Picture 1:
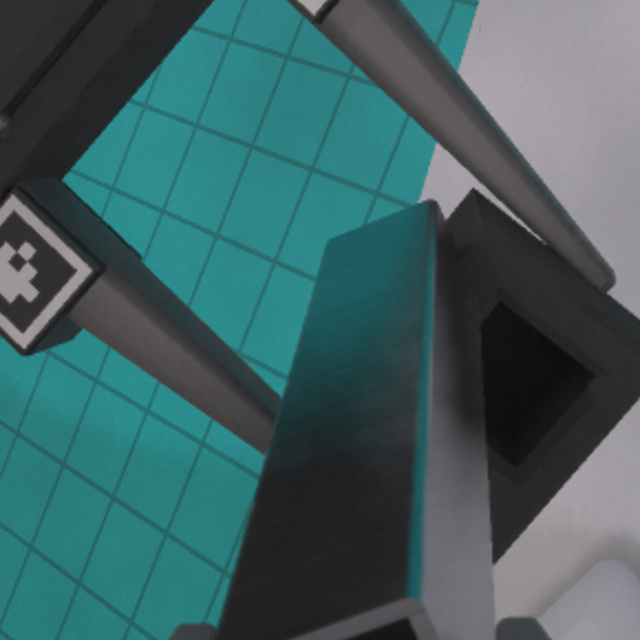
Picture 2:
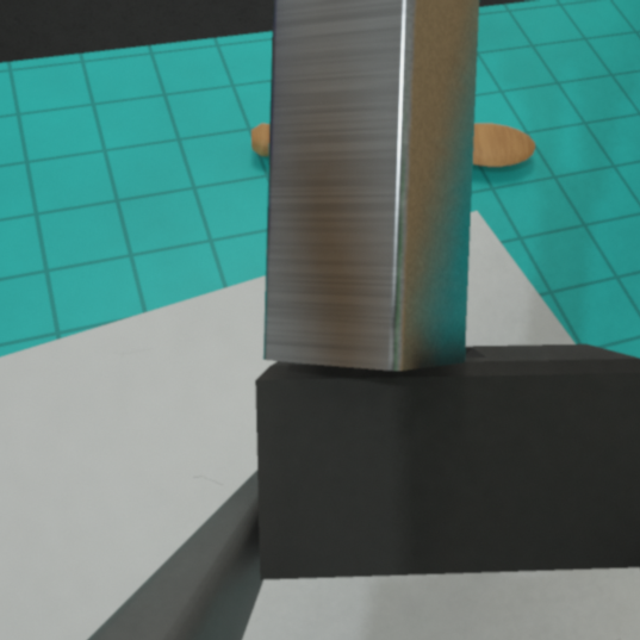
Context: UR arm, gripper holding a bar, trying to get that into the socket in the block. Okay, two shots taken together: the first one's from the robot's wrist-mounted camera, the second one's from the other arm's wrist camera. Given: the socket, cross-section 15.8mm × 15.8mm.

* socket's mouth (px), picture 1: [509, 389]
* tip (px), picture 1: [402, 274]
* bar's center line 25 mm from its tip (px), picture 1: [396, 333]
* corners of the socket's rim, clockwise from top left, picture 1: [501, 303], [598, 379], [518, 472], [421, 399]
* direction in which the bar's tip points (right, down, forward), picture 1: [0.04, -0.33, 0.94]
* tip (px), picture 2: [367, 360]
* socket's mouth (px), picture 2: [400, 353]
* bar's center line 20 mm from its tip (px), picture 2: [374, 155]
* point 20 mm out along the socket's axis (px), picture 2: [397, 185]
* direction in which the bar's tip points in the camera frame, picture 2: [-0.04, 1.00, 0.05]
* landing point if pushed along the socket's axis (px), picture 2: [367, 367]
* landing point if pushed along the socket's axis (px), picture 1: [402, 273]
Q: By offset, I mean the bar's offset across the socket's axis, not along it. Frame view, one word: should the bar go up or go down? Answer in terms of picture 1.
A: down
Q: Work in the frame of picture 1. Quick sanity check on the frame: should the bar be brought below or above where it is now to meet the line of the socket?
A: Below
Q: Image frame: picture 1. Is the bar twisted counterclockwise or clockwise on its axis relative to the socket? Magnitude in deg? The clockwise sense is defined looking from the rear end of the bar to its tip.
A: 29° clockwise
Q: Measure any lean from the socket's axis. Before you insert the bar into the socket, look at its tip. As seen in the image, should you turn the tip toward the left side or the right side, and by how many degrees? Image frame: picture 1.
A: The left side, 2 degrees
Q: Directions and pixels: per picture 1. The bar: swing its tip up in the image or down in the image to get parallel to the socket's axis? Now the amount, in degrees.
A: 2° down
